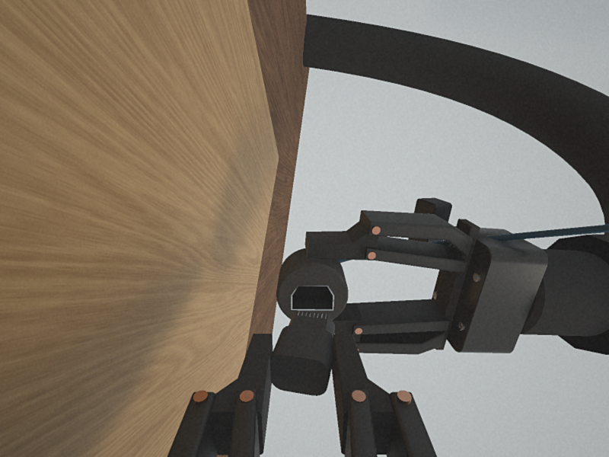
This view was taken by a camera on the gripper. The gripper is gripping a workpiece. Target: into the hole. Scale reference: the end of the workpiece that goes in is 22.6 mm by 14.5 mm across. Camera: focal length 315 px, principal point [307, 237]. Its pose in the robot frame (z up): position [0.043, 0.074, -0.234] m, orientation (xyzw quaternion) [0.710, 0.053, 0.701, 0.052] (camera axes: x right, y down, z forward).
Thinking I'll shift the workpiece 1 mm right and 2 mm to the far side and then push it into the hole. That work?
No. That move goes the wrong way. Tilt the workpiece's rear end 11.5 deg right, pivoting on its tip. Move the workpiece 1 mm right and 2 mm to the near side. Then slide it straight in.
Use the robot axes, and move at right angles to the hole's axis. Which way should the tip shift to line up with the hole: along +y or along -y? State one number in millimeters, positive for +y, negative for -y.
+2
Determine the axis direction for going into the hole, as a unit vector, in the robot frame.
[0.93, 0.36, -0.08]
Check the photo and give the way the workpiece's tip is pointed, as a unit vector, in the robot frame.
[0.92, 0.39, 0.12]
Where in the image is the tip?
[312, 324]
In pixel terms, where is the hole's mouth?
[312, 298]
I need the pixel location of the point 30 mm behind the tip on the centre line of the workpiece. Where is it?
[300, 368]
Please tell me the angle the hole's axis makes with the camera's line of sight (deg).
32.4 deg
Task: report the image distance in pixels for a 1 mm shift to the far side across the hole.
1.5
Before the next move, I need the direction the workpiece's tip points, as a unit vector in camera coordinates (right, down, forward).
[0.19, -0.36, 0.91]
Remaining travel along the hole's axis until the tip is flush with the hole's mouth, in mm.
22 mm
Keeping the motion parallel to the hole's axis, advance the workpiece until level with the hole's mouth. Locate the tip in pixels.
[311, 300]
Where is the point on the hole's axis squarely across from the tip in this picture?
[313, 321]
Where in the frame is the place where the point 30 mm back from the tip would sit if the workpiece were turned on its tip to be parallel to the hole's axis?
[314, 369]
